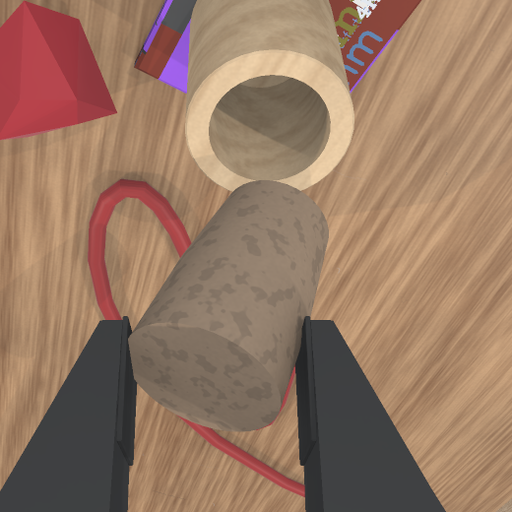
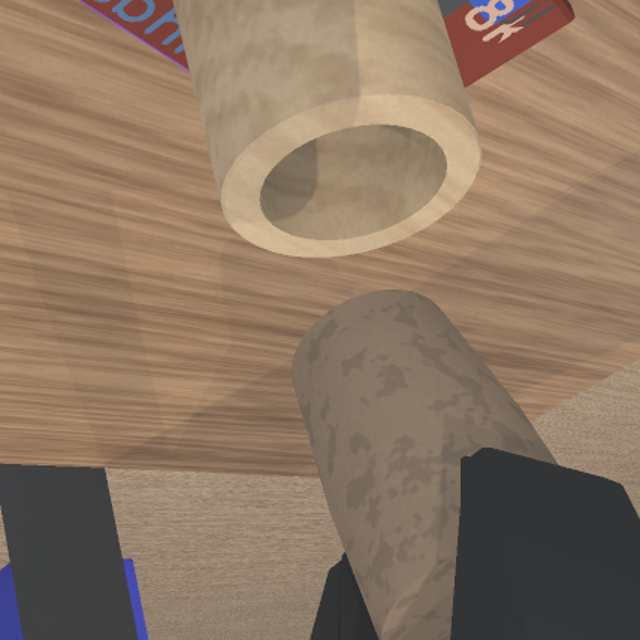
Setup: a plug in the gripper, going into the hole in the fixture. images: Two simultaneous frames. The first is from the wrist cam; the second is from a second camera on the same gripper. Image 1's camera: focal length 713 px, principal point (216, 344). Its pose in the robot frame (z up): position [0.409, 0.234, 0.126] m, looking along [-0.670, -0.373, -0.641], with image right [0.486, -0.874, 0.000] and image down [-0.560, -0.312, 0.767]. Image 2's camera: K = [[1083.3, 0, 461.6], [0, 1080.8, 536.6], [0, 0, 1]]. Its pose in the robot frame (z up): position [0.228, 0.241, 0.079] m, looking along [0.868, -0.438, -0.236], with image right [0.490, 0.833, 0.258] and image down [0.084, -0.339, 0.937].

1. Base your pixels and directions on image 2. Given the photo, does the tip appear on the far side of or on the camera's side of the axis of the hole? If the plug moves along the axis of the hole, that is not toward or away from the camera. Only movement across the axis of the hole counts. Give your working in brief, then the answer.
Image 2: tip at (371, 355), hole at (354, 186)
Image 1: tip at (275, 225), hole at (269, 131)
Let g be the gap along the axis, d the offset away from image 2's camera, and s the offset to the right in image 2
s ≈ -3.5 mm
In image 2 it looks 19.6 mm out along the axis: 0.84 g + 0.53 d + 0.01 s = 19.6
In image 1 it looks -0.3 mm across the axis (right is positive): 0.9 d - 0.43 s = -0.3
Solving: g = 24.6 mm, d = -2.0 mm
Answer: camera's side
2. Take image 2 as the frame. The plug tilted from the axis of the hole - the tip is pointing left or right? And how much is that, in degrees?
left, 10°
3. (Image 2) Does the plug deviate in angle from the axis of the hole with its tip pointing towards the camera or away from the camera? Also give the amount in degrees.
away, 18°
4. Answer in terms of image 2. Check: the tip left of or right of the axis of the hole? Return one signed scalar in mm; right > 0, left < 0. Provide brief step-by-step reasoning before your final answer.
Tip at (371, 355), hole at (354, 186)
Gap along the axis ≈ 24.6 mm
Pushed straight in, it lands at (326, 185)
Its miss has a component of 27.3 px left
Scale that way ≈ 7.7 px/mm
Offset = 27.3 / 7.7 = 3.5 mm
Answer: -3.5
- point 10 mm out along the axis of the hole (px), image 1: (271, 160)
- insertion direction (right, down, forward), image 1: [0.00, -0.77, 0.64]
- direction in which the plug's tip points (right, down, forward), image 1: [0.35, -0.73, 0.58]
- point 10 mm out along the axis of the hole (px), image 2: (372, 253)
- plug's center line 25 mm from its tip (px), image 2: (449, 505)
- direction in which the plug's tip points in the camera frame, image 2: [-0.39, -0.76, 0.52]
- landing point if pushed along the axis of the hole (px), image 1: (269, 148)
